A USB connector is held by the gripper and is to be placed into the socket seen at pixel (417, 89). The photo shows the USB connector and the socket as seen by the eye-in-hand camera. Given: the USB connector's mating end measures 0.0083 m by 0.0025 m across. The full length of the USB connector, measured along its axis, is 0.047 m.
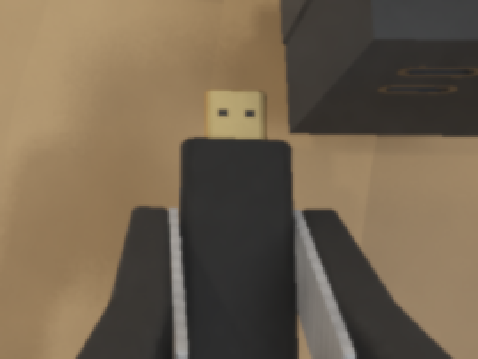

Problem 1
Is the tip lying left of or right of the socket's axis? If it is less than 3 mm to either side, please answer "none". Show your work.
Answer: Tip at [235, 92], socket at [417, 89]
Gap along the axis ≈ 0.3 mm
Pushed straight in, it lands at [235, 90]
Its miss has a component of 181.6 px left
Scale that way ≈ 7.52 px/mm
Offset = 181.6 / 7.52 = 24.1 mm
Answer: Left

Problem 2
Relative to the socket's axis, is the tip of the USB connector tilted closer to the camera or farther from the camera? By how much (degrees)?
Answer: 4° farther

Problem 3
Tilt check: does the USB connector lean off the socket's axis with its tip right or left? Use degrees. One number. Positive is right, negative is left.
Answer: 0

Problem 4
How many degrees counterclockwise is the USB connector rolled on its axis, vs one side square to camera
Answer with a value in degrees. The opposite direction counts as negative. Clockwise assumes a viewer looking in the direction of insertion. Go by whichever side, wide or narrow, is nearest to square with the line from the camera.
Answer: -5

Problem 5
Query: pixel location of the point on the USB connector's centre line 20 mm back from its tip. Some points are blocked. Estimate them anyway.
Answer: [236, 242]

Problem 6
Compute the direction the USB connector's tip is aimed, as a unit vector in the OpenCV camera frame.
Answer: [0.04, -0.92, 0.39]
